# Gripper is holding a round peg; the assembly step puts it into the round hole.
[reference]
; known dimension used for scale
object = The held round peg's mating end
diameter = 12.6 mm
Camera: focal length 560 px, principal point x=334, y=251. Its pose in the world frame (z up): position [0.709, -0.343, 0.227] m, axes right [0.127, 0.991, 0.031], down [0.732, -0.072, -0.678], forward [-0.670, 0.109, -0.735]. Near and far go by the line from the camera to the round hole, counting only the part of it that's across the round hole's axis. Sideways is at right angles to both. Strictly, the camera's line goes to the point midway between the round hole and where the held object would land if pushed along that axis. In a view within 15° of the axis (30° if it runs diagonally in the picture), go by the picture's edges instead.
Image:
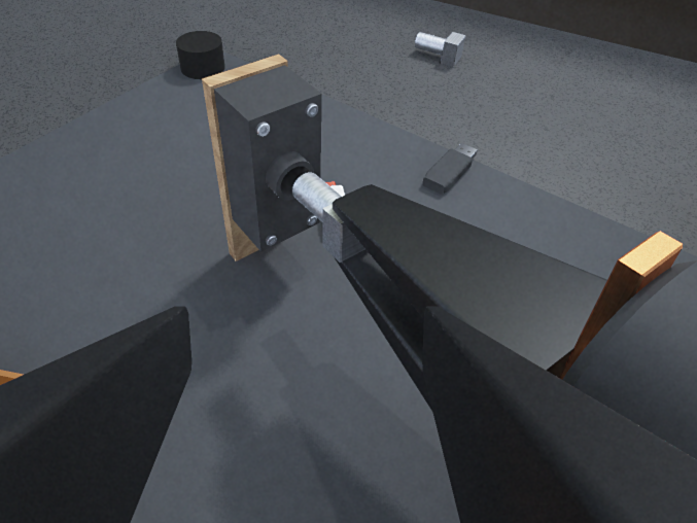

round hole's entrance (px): x=295, y=181
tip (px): x=305, y=186
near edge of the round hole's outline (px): x=286, y=173
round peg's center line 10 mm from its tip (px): x=319, y=198
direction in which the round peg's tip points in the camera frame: [-0.60, -0.55, 0.58]

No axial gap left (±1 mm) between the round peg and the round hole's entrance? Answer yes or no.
no
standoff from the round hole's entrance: 11 mm
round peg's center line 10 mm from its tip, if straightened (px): x=320, y=200
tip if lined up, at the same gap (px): x=309, y=195
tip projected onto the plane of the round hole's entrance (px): x=290, y=172

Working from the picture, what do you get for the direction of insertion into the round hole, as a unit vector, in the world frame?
[-0.87, -0.49, 0.00]

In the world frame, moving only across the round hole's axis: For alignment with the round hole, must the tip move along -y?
no

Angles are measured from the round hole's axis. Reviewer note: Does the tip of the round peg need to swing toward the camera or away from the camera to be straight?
The tip needs to swing 3° toward the camera.

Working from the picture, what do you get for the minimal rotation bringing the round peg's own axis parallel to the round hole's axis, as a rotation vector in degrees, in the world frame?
[-2, 3, 0]

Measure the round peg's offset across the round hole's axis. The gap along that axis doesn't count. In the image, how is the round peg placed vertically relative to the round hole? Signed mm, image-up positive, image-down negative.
+1 mm

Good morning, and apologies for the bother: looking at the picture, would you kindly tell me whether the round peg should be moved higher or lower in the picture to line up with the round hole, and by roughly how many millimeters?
Lower, by 1 mm

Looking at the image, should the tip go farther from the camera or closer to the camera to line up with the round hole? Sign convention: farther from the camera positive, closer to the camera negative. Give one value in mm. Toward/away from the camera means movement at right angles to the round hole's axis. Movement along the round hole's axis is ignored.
6

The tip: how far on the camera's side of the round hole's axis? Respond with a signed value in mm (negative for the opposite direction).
6

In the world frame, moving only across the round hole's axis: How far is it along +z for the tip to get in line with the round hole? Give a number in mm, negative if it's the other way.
-6
